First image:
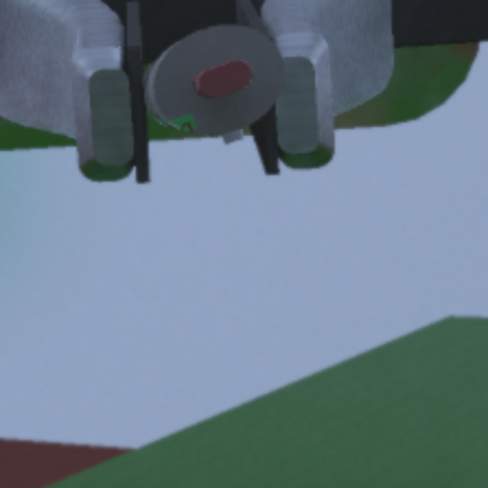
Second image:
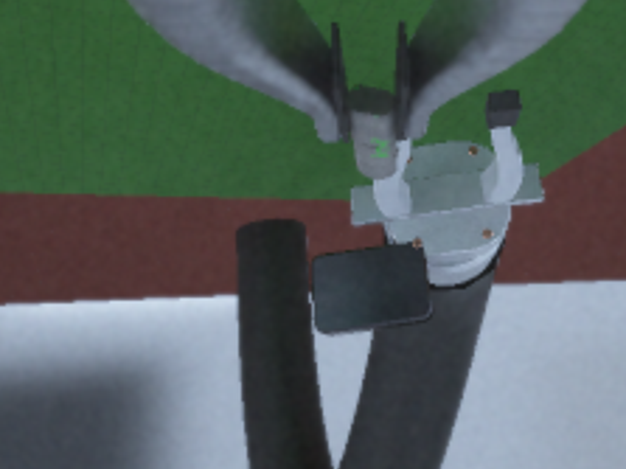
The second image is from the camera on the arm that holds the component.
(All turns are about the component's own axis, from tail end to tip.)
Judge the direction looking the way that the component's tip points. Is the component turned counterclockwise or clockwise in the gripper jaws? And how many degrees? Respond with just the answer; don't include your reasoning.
Clockwise, 15.8°

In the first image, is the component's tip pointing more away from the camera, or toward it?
Toward

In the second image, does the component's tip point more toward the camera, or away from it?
Away
